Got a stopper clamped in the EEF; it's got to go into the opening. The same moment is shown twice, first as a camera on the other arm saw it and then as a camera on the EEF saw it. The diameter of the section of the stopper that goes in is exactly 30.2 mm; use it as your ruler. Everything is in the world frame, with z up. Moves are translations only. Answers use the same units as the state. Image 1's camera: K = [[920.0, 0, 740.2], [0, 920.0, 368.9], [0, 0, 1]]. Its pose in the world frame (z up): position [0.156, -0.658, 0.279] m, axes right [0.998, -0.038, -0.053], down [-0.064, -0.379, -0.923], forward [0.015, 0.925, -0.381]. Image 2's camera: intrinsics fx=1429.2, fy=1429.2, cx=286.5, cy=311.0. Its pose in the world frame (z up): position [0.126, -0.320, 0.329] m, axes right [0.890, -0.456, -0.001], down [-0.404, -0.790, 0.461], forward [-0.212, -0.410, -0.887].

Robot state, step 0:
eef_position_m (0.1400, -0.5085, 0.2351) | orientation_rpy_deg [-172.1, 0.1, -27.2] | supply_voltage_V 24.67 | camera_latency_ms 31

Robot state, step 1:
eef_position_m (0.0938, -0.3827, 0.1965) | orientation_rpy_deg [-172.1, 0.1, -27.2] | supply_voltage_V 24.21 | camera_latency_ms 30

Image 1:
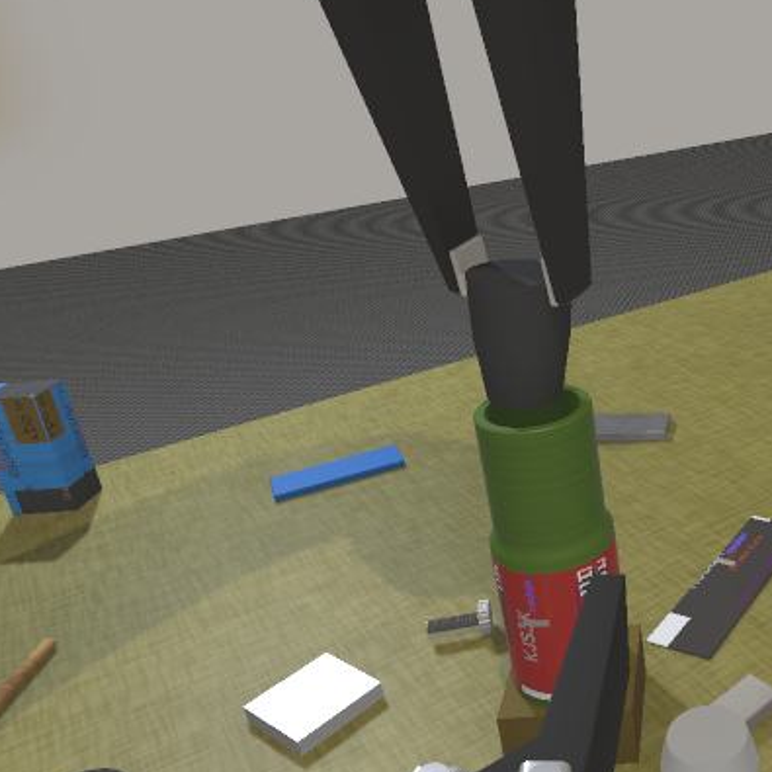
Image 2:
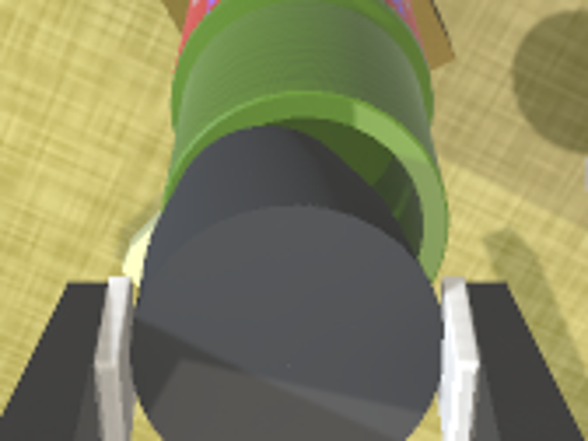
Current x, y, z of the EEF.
(0.0938, -0.3827, 0.1965)
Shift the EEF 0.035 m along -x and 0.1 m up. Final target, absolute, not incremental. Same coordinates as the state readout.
(0.0588, -0.3827, 0.2965)
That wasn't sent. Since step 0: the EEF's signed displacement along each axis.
(-0.0462, 0.1258, -0.0386)
